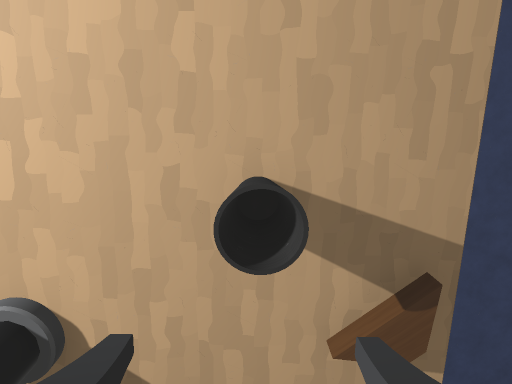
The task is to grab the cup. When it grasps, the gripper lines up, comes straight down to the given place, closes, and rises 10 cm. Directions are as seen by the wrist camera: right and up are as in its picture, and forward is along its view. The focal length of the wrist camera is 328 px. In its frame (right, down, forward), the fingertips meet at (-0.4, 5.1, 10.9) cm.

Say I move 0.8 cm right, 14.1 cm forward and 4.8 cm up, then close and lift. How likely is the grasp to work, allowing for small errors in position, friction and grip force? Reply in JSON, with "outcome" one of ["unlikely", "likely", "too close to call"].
{"outcome": "likely"}

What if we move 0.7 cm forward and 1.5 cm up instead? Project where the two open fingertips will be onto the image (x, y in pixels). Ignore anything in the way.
(141, 291) and (349, 294)
